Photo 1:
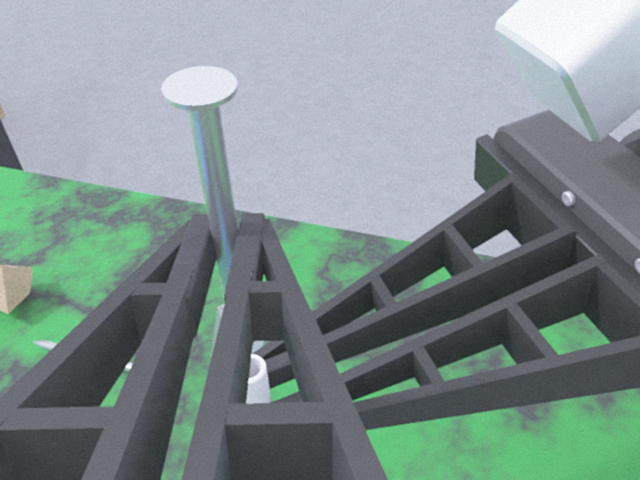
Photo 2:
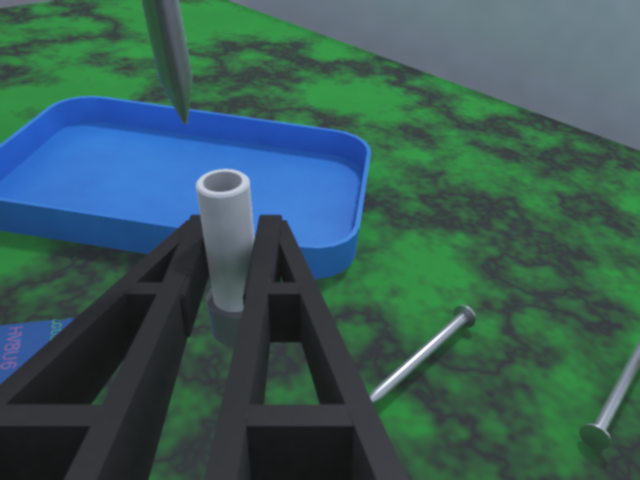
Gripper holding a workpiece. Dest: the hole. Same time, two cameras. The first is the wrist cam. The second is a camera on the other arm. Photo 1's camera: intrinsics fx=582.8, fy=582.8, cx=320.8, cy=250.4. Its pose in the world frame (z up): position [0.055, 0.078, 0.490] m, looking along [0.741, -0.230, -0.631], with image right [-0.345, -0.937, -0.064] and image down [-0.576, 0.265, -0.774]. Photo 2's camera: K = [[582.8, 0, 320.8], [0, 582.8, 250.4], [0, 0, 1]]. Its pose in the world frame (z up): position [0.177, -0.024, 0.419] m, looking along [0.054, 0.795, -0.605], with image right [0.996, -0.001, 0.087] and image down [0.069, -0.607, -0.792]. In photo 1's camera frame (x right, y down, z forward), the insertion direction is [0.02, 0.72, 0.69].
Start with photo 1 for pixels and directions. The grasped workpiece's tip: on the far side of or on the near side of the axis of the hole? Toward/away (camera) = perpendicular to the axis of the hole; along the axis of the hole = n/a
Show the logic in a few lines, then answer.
Photo 1: tip at x=246, y=359, hole at x=248, y=367
Photo 2: tip at x=185, y=123, hole at x=222, y=181
Let g be the gap along the axis, d the offset away from photo 1's camera, and s the offset to the right in photo 1
s ≈ -0.1 mm
In photo 1 it looks 2.3 mm out along the axis: 0.59 g + 0.81 d = 2.3
In photo 2 it looks 10.5 mm out along the axis: 0.86 g - 0.16 d - 0.49 s = 10.5
Solving: g = 11.2 mm, d = -5.3 mm
Answer: near side

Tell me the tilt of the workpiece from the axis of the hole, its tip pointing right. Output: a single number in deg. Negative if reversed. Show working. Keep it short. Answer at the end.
Tip at x=246, y=359
50 mm back along its center line: x=222, y=217
If it were straight, that would be at x=219, y=210
The difference has a component of 1.9 px right
At about 5.08 px/mm, that's 1.9 / 5.08 = 0.4 mm
Its rear end leans asin(0.4 / 50) = 0° that way
Answer: 0

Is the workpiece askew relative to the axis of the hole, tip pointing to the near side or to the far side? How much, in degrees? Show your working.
If it were straight, the workpiece would be seen about 37° from end-on
It's seen about 34° from end-on
Its rear end leans 37 - 34 = 3° to the near side, so its tip points to the far side
Answer: 3° to the far side

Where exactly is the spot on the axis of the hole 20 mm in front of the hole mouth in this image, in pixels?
x=240, y=321

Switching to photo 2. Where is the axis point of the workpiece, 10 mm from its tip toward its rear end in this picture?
x=173, y=66

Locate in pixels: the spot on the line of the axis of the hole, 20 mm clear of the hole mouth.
x=209, y=75

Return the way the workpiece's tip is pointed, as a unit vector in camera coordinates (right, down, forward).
[0.05, 0.78, 0.62]

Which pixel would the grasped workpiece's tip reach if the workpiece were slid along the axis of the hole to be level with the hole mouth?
x=194, y=179

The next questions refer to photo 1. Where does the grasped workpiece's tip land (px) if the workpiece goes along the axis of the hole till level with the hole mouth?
x=251, y=383
